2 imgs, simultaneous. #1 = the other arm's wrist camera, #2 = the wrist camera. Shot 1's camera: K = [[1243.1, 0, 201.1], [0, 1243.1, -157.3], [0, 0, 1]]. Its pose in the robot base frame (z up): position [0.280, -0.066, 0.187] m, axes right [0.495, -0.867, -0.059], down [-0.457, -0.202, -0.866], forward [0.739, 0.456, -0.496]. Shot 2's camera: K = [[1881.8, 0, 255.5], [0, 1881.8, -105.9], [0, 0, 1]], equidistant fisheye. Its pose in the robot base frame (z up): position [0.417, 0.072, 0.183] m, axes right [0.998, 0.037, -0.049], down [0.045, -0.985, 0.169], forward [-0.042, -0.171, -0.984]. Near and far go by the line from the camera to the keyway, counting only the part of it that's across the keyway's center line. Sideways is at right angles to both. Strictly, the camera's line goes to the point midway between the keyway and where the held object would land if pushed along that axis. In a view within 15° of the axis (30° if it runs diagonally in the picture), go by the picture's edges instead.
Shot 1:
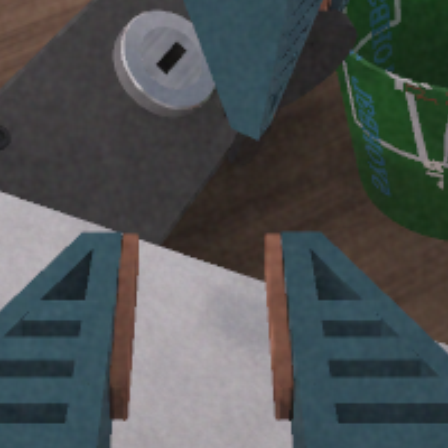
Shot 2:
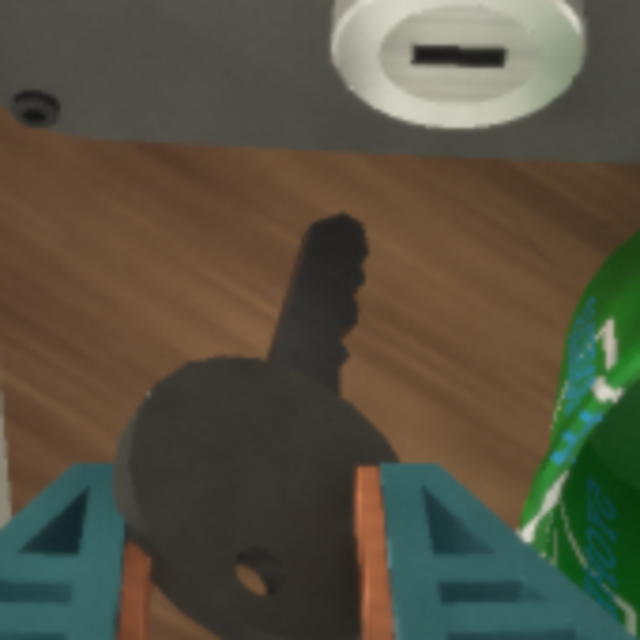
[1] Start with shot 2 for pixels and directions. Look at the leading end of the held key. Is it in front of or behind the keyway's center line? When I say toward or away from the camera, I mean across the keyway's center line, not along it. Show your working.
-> Shot 2: leading end at x=347, y=223, keyway at x=458, y=56
Shot 1: leading end at x=241, y=161, keyway at x=171, y=57
Let g be the gap along the axis, d the offset away from shot 2's camera, and s the offset to the right in shot 2
s ≈ -8.9 mm
In shot 2 it looks 14.5 mm out along the axis: 0.79 g + 0.62 d + 0.02 s = 14.5
In shot 1 it looks 21.5 mm across the axis (down is positive): 0.99 d - 0.11 s = 21.5
Solving: g = 2.3 mm, d = 20.7 mm
=> Behind

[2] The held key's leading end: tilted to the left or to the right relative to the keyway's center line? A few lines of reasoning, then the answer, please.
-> Leading end at x=347, y=223
30 mm back along its center line: x=277, y=482
If it were straight, that would be at x=333, y=542
The difference has a component of 54.1 px to the left
At about 13.11 px/mm, that's 54.1 / 13.11 = 4.1 mm
Its rear end leans asin(4.1 / 30) = 8° that way, so its leading end points to the right
=> Right

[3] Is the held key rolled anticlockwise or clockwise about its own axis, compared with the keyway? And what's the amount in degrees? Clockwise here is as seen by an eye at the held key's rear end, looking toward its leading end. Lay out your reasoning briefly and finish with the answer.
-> Across its leading end, its midline runs from x=337, y=218 to x=357, y=229
Matched to the keyway, that would run from x=336, y=222 to x=358, y=225
So it's rolled about 26° clockwise
=> Clockwise, 26 deg

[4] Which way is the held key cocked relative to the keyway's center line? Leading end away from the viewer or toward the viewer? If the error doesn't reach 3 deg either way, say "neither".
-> Away

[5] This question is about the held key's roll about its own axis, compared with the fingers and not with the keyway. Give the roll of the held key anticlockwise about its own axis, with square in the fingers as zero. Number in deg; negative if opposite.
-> -28
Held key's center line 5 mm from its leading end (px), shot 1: x=247, y=147
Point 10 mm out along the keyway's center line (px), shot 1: x=197, y=32
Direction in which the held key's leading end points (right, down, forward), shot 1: [-0.19, 0.65, 0.74]
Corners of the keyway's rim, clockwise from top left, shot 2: x=412, y=43, x=507, y=47, x=504, y=68, x=410, y=64
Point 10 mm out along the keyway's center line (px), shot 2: x=459, y=160
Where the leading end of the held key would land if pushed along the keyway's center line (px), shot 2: x=348, y=200
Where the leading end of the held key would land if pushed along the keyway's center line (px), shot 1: x=234, y=166
